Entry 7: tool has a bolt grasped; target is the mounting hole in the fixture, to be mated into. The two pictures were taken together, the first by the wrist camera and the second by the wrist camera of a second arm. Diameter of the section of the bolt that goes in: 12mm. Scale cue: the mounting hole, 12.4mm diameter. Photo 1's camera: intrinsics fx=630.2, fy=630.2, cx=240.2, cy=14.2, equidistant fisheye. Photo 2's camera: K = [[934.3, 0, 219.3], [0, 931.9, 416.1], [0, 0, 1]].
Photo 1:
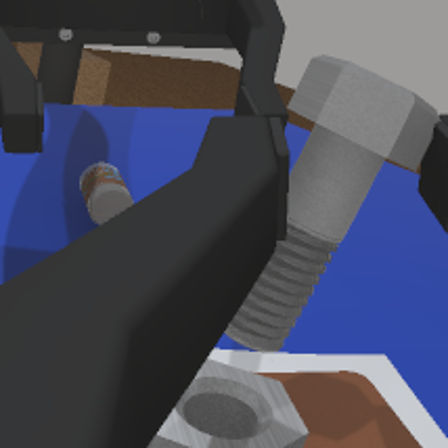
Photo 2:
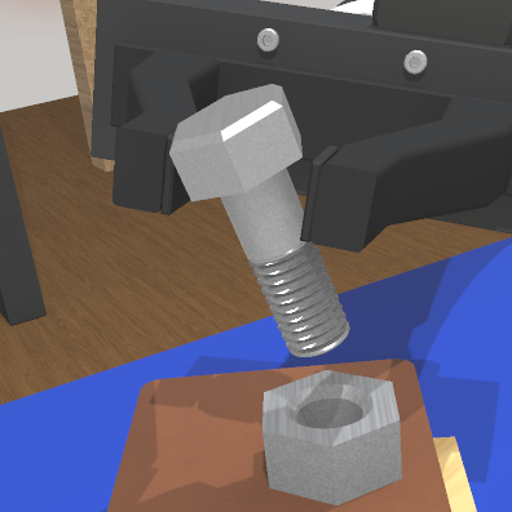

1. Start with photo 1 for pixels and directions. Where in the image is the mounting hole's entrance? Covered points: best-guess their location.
[223, 406]
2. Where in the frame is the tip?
[246, 333]
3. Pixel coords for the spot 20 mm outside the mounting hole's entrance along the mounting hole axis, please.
[252, 306]
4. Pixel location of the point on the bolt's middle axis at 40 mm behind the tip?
[369, 103]
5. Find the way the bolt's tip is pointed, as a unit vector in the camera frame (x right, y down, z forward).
[-0.45, 0.89, -0.09]
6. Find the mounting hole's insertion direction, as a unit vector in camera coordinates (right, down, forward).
[-0.23, 0.97, 0.05]
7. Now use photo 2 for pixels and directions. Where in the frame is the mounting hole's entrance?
[328, 405]
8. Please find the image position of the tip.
[319, 339]
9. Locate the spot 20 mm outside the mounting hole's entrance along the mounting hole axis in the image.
[320, 308]
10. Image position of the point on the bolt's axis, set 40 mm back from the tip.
[232, 133]
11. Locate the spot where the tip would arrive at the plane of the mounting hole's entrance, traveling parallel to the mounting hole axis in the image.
[325, 408]
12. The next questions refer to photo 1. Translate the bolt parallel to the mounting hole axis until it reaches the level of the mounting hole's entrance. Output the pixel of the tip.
[225, 402]
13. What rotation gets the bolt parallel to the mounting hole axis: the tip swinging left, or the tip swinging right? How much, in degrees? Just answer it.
Right, 13 degrees
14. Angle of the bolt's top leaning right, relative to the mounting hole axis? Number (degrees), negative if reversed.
13
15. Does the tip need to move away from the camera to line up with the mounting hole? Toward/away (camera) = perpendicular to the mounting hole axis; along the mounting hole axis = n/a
No
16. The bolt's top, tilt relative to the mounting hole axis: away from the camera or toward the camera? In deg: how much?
Away, 10 degrees
